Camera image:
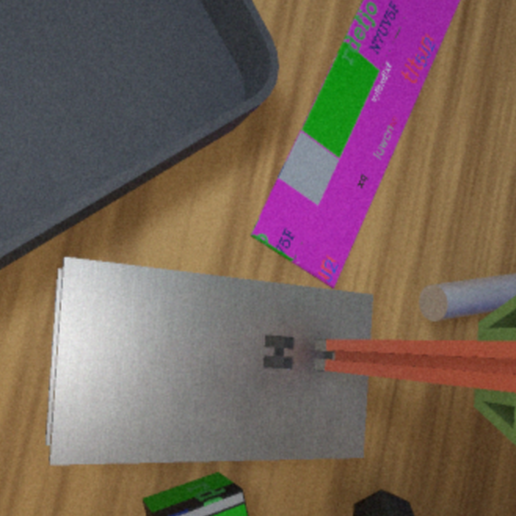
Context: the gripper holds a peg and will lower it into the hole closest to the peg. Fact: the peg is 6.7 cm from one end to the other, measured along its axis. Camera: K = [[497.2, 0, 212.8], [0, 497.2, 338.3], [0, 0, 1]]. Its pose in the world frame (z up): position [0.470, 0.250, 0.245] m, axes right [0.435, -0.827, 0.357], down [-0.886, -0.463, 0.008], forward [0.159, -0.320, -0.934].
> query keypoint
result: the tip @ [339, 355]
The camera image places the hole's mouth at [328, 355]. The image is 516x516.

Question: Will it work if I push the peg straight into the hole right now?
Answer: Yes. It's lined up and straight, so push it straight in.
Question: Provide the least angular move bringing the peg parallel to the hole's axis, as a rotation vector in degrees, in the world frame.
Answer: [0, 0, 0]
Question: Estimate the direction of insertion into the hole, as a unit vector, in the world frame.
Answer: [0.00, 0.00, -1.00]
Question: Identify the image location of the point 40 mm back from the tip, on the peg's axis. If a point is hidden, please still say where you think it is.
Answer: [467, 363]
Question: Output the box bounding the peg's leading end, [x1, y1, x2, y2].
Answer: [324, 339, 352, 371]
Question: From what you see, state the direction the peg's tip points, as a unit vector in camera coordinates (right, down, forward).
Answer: [-0.36, -0.01, 0.93]
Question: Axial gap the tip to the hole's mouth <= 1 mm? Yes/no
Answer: No
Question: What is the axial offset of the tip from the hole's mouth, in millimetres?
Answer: 4.9 mm
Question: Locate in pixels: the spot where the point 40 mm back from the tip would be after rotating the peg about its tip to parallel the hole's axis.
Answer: [467, 364]
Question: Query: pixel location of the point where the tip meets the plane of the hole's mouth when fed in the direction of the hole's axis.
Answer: [328, 355]
